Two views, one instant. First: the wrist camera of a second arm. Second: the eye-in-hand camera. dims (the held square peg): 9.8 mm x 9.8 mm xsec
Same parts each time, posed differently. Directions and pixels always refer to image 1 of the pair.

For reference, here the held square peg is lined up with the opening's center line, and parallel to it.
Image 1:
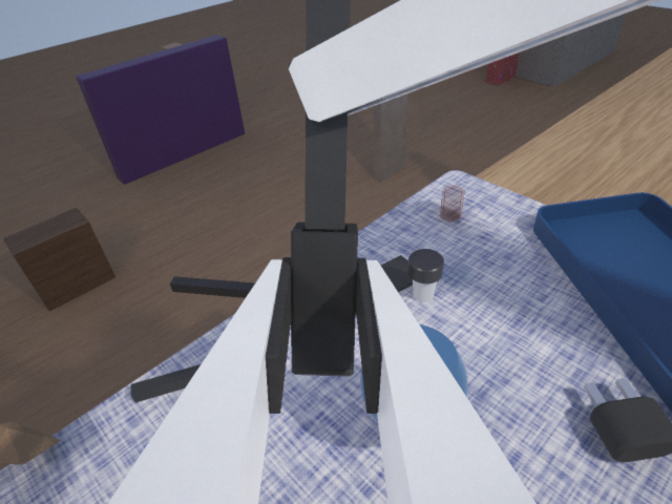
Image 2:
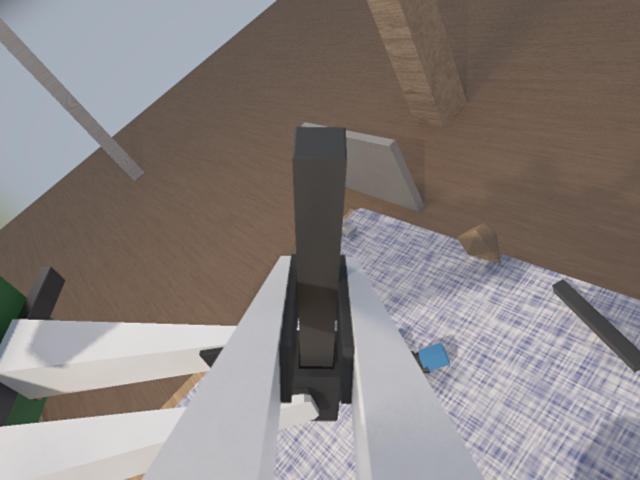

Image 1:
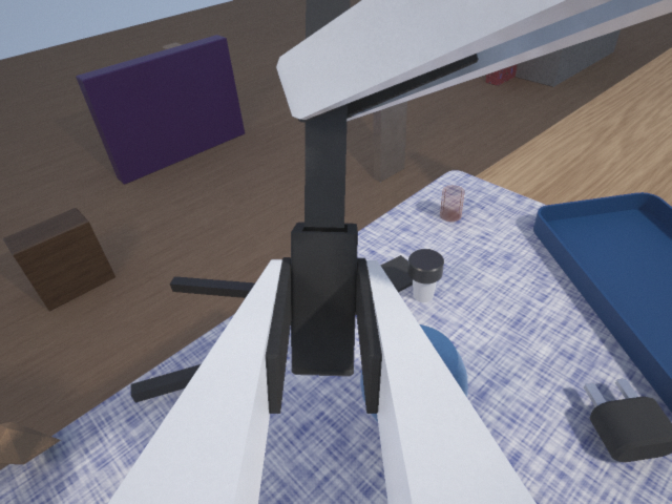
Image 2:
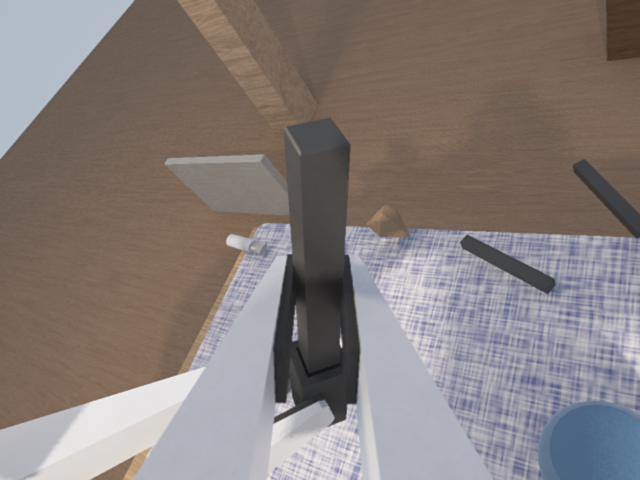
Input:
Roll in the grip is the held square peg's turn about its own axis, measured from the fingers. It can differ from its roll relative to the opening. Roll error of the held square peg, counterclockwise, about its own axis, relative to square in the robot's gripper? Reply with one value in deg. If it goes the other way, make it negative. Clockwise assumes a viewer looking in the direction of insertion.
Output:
21
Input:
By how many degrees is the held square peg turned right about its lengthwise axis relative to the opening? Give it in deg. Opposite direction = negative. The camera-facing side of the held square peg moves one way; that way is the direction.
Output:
0

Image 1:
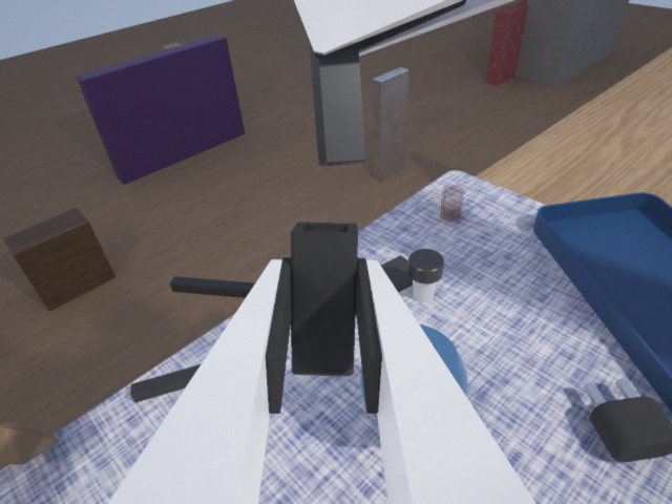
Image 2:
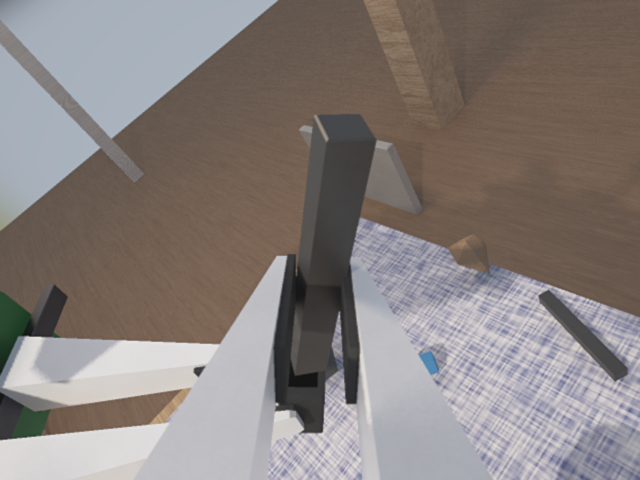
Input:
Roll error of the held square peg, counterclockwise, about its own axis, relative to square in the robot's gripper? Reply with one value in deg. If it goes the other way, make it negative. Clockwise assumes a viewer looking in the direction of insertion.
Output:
15
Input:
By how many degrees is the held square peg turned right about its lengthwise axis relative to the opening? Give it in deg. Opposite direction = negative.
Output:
15

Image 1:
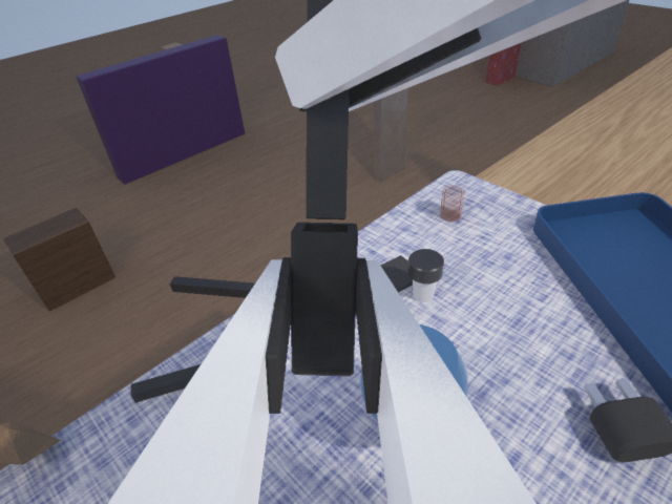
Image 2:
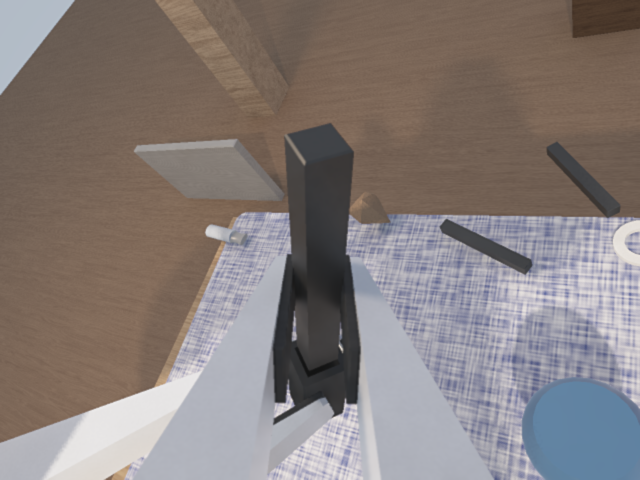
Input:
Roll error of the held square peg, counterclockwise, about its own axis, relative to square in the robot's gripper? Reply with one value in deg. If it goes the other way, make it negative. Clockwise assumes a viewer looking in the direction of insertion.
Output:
25
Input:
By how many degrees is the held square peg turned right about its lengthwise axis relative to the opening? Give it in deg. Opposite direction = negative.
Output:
0

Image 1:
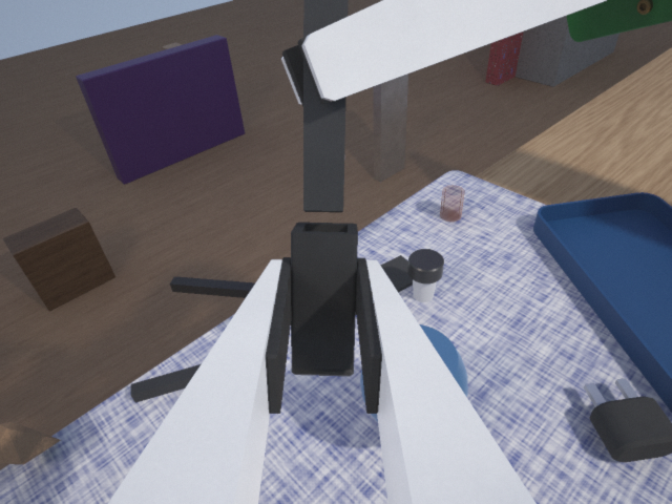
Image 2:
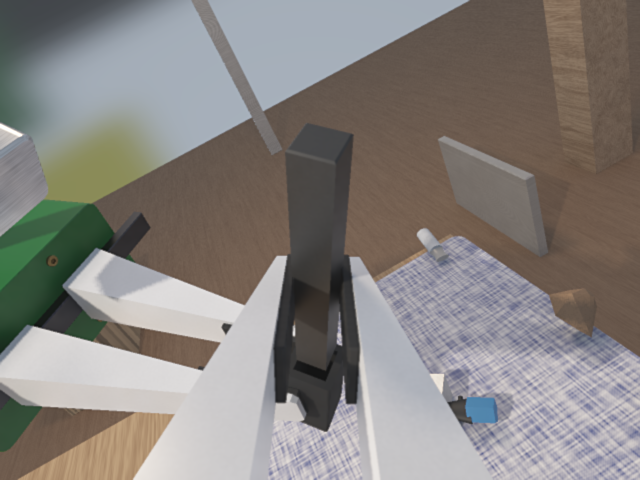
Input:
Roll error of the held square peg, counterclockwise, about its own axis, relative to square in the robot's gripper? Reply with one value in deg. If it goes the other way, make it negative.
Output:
-21
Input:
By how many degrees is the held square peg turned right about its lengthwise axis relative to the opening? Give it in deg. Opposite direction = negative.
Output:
0

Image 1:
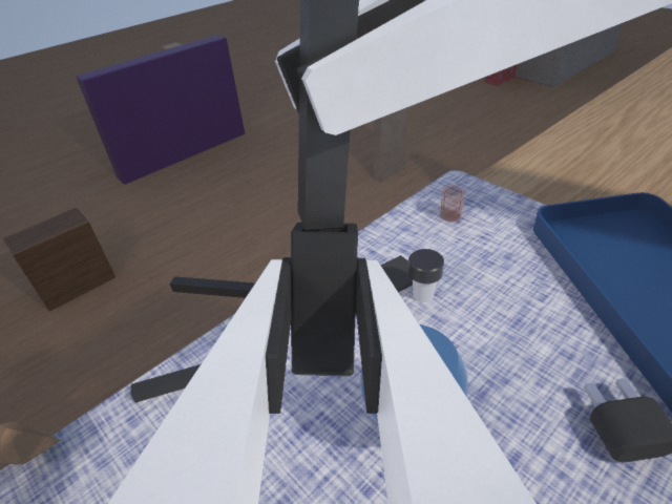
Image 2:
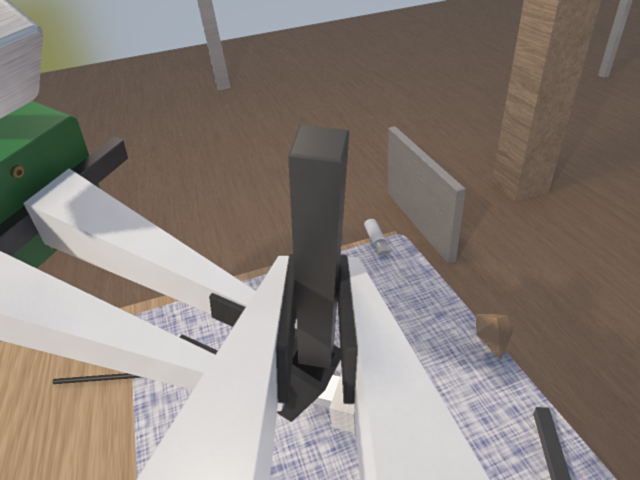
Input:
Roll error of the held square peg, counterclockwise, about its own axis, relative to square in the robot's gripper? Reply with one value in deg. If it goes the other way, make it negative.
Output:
-9
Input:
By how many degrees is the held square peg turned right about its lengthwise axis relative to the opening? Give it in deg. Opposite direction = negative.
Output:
16
